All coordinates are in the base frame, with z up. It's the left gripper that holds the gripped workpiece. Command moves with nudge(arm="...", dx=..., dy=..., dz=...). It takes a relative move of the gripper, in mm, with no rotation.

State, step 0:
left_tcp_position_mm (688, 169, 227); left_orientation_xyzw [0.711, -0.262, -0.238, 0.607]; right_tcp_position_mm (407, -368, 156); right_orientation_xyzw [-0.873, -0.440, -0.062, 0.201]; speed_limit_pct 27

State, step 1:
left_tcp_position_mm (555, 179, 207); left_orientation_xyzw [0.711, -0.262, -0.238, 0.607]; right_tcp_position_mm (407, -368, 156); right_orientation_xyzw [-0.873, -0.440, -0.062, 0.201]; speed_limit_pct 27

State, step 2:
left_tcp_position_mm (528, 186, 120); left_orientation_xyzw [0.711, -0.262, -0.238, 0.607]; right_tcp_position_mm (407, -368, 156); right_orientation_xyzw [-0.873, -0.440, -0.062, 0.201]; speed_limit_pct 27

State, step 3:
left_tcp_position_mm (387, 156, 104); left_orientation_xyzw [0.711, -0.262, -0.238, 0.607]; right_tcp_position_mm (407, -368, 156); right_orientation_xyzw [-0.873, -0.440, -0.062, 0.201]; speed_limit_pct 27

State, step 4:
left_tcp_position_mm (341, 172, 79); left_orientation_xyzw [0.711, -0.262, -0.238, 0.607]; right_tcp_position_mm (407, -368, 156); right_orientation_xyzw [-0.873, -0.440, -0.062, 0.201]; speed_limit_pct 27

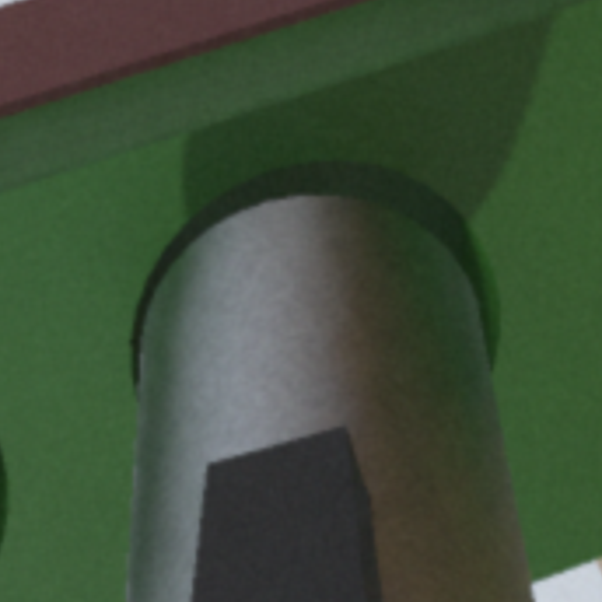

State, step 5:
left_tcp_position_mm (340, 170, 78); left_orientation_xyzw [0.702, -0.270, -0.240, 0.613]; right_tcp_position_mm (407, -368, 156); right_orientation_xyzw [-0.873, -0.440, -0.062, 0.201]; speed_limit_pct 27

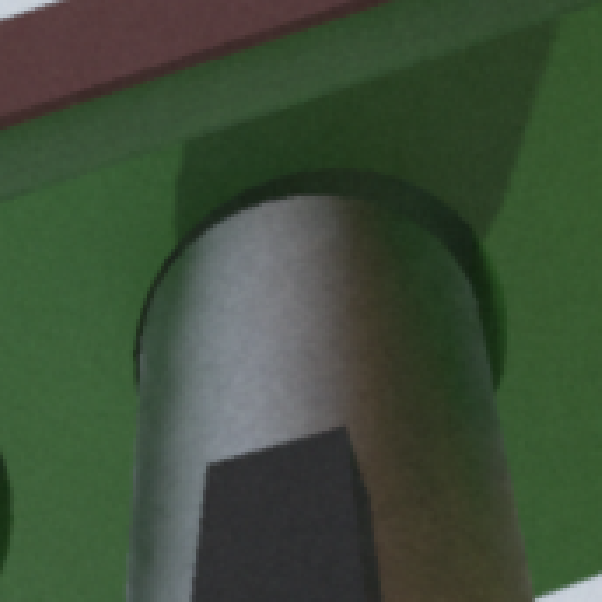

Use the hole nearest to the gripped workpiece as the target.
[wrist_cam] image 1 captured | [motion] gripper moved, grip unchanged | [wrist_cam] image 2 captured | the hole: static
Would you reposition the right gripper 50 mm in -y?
nudge(arm="right", dx=0, dy=-50, dz=0)

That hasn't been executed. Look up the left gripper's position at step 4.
(341, 172, 79)
